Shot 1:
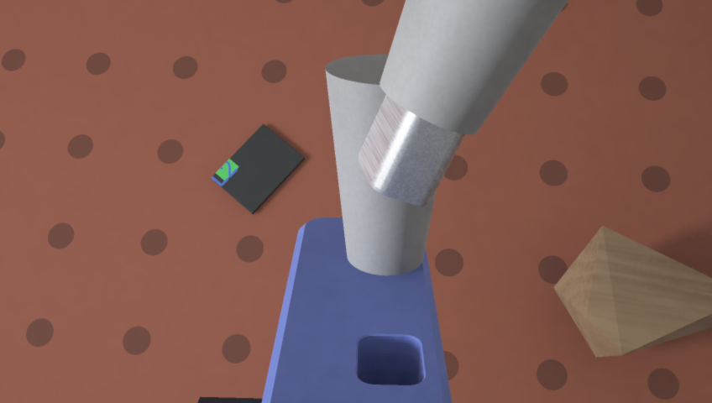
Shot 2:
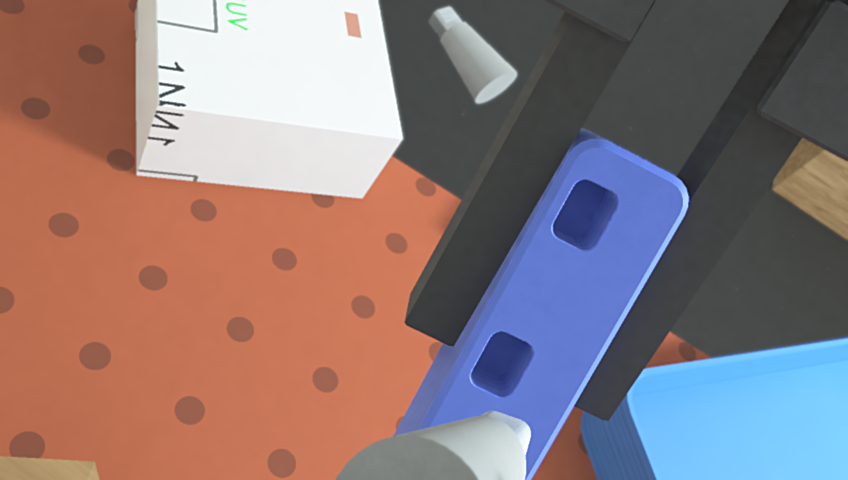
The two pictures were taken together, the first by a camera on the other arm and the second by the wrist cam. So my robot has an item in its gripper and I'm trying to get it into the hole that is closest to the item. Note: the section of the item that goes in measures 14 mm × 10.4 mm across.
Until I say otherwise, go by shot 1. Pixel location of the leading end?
x=391, y=181
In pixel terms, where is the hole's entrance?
x=389, y=358
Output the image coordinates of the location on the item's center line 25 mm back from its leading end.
x=462, y=36
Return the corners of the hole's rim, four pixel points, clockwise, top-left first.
x=358, y=334, x=419, y=335, x=425, y=384, x=356, y=383
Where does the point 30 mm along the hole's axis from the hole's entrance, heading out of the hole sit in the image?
x=396, y=187
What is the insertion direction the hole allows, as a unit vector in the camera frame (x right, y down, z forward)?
[-0.02, 0.93, 0.37]
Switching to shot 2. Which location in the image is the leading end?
x=499, y=448
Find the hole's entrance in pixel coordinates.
x=501, y=365
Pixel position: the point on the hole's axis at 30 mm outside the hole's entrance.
x=515, y=421
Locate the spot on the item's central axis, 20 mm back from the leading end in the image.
x=471, y=475
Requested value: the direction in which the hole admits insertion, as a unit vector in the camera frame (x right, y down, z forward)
[0.00, -0.22, 0.98]
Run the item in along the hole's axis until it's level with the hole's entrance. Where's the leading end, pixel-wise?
x=489, y=392
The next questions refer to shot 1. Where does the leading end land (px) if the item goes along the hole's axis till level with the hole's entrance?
x=386, y=334
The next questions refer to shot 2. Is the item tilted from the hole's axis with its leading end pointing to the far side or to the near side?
far side
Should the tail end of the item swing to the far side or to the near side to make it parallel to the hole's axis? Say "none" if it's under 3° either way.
far side
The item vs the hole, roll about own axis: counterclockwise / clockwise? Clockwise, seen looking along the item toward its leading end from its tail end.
counterclockwise
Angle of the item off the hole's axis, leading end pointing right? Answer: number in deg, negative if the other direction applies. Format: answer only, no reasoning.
+16
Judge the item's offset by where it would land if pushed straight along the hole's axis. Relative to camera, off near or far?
Far
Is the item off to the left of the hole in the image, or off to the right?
It's off to the left.
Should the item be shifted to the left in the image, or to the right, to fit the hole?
It should be shifted to the right.
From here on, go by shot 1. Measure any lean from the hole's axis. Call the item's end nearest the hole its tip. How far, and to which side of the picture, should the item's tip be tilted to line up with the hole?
22° to the right
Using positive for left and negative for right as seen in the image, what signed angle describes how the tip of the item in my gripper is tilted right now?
22°
